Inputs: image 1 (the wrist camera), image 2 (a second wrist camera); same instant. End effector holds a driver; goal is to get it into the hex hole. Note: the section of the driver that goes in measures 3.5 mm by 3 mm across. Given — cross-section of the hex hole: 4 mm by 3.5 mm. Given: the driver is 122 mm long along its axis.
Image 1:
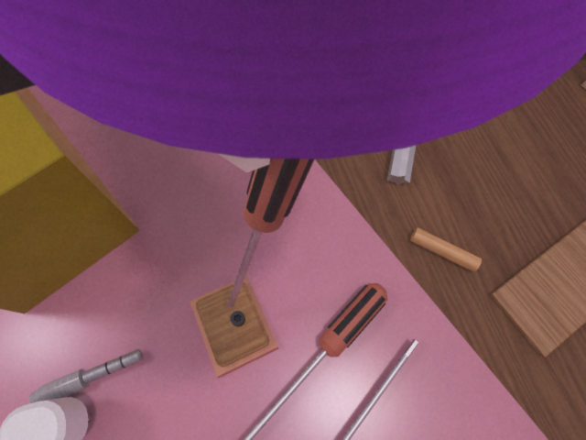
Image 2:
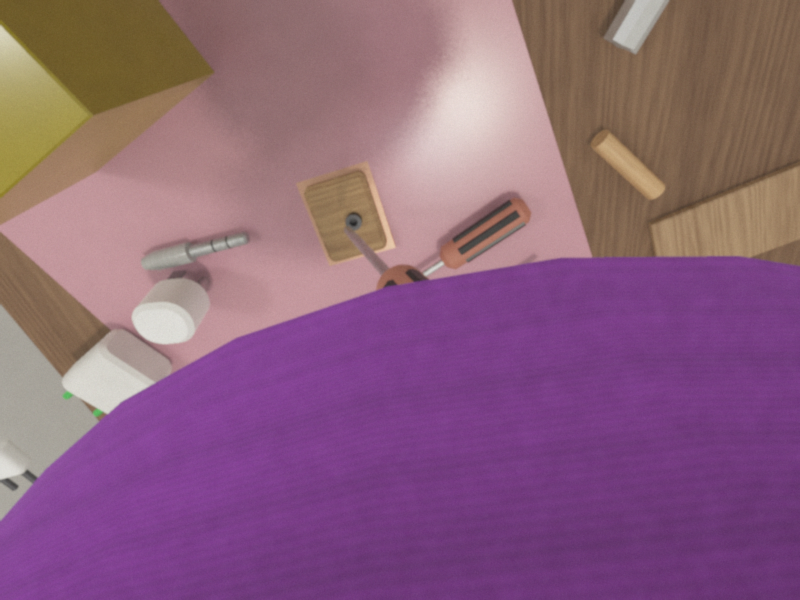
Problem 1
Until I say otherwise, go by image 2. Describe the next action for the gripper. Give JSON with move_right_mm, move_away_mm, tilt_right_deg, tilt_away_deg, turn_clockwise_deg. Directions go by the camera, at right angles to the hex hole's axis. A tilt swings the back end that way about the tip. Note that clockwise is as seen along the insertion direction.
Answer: {"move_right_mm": 1.5, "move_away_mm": 2.6, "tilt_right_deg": -13, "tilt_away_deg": 12, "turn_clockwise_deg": -1}
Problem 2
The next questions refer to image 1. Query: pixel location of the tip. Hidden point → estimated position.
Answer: (230, 304)
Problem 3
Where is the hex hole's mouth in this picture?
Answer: (237, 317)
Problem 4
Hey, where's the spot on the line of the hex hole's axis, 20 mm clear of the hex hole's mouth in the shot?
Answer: (232, 309)
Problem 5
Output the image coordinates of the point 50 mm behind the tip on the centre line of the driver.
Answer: (248, 255)
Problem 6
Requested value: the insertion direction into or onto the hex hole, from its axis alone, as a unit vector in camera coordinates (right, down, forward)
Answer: [0.00, 0.43, 0.90]
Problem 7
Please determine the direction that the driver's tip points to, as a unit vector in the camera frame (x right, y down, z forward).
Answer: [-0.27, 0.55, 0.79]
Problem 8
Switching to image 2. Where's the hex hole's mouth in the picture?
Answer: (353, 222)
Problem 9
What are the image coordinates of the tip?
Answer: (347, 229)
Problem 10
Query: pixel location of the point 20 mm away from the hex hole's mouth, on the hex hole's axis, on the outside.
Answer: (349, 237)
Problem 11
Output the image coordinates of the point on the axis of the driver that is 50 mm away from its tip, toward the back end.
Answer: (375, 261)
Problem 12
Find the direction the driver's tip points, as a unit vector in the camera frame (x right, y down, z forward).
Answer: [-0.29, -0.34, 0.89]
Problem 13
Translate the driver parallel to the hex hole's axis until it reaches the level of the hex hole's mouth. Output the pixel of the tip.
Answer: (351, 216)
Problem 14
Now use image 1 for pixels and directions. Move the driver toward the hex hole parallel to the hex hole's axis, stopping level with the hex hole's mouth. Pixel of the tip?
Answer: (235, 312)
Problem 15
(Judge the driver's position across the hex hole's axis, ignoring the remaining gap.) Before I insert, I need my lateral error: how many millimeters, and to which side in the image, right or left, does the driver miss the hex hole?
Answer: 1.1 mm, left
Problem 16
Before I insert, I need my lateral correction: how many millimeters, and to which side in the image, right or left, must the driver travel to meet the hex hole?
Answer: 1.1 mm, right
